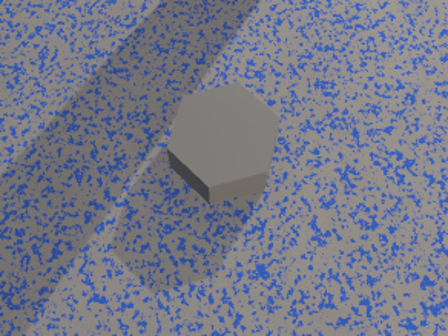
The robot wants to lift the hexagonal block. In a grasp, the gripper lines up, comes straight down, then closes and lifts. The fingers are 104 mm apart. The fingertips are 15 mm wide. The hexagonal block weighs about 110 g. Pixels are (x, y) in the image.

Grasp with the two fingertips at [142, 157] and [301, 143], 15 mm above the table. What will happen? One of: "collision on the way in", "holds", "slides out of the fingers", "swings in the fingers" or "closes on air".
holds
